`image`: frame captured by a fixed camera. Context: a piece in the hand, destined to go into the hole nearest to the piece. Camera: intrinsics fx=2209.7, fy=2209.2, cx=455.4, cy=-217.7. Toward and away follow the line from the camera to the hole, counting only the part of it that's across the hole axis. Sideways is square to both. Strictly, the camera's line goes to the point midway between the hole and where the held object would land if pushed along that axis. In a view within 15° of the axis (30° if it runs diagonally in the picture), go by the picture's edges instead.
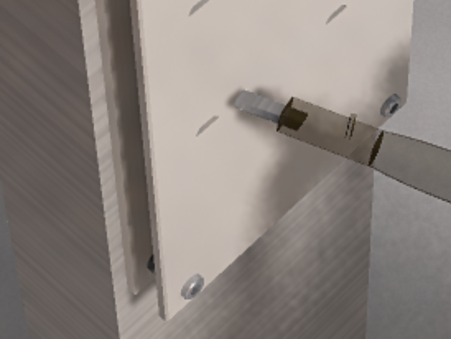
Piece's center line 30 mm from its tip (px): [422, 165]
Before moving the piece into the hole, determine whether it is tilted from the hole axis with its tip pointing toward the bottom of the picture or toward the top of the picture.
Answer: Down
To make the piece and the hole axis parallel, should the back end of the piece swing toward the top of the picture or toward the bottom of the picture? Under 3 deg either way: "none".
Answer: Down
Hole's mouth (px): [206, 124]
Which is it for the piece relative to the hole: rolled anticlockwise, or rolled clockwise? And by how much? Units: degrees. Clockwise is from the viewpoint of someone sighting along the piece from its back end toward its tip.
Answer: Clockwise, 20 deg
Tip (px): [239, 96]
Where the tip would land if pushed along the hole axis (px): [233, 92]
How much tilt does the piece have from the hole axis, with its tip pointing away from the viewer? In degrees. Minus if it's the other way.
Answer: -10
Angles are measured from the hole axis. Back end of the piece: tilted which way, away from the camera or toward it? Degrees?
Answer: Away from the camera, 10°
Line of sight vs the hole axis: 66 deg
